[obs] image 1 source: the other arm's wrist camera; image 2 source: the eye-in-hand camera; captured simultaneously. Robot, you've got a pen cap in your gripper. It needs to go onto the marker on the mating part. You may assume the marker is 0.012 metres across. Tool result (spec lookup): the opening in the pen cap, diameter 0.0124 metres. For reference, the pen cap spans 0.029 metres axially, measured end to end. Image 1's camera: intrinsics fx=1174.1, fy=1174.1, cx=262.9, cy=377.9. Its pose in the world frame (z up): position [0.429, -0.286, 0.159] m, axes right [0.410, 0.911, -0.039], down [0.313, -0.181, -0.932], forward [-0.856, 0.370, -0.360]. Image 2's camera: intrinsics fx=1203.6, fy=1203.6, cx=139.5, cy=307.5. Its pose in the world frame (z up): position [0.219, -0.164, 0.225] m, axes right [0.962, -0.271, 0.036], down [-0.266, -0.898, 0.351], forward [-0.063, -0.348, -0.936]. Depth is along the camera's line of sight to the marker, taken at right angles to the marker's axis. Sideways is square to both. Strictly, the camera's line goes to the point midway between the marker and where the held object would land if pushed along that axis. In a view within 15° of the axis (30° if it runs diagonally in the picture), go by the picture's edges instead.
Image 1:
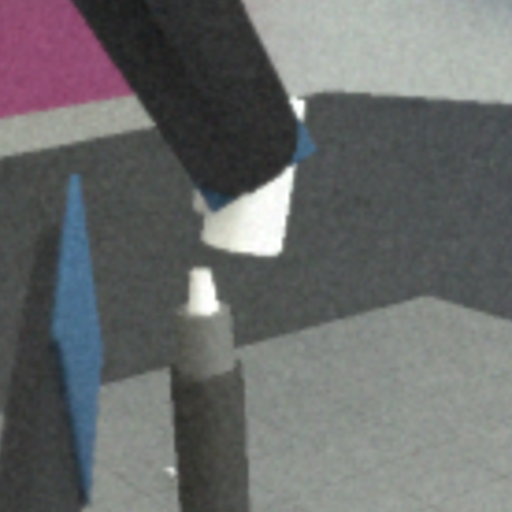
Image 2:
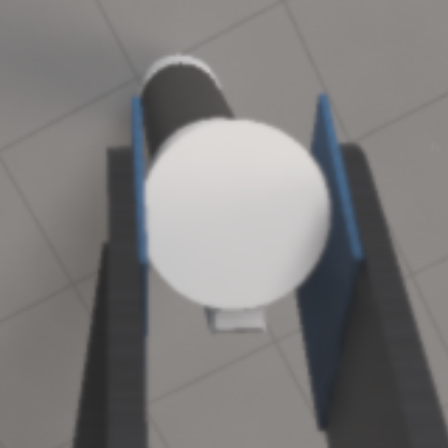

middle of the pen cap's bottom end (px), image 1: (241, 245)
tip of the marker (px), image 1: (200, 270)
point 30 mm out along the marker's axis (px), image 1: (190, 113)
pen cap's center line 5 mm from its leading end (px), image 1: (245, 220)
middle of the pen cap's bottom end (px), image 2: (217, 193)
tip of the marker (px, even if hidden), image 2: (235, 258)
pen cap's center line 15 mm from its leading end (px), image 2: (225, 203)
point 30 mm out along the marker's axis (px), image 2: (272, 365)
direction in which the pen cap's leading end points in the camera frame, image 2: [0.01, -0.16, 0.99]
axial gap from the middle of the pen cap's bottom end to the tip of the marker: 3.7 mm
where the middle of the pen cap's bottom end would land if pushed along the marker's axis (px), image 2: (214, 184)
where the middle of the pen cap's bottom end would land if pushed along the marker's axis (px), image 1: (242, 264)
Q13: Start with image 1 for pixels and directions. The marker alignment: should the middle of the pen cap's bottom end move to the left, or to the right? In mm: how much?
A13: 8.2 mm left
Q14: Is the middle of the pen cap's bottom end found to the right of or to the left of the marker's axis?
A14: right
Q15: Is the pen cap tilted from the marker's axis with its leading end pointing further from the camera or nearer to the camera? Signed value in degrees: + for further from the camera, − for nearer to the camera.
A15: -4
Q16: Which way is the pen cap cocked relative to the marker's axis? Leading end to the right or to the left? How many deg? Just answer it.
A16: 11° left
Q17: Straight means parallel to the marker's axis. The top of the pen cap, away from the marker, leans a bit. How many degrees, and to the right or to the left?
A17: 11° to the right
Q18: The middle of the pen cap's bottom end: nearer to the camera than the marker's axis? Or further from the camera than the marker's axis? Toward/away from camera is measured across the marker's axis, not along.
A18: further
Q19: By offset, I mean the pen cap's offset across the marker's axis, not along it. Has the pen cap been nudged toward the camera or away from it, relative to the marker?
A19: Away from it
